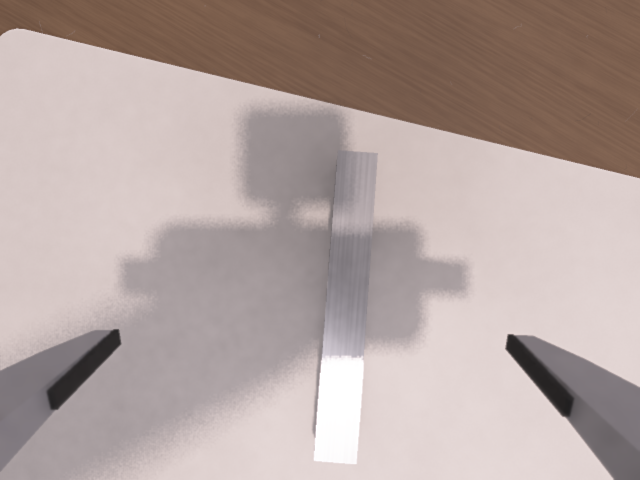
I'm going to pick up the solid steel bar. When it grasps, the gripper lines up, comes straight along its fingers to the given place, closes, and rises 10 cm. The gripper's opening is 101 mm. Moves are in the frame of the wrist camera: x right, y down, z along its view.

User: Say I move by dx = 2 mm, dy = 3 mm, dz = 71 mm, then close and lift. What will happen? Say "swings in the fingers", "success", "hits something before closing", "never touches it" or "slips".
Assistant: success

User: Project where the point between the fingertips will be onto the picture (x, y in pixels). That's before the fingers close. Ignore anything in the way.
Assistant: [319, 303]

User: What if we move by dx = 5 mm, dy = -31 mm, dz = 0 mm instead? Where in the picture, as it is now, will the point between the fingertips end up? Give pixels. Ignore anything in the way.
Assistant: [331, 219]
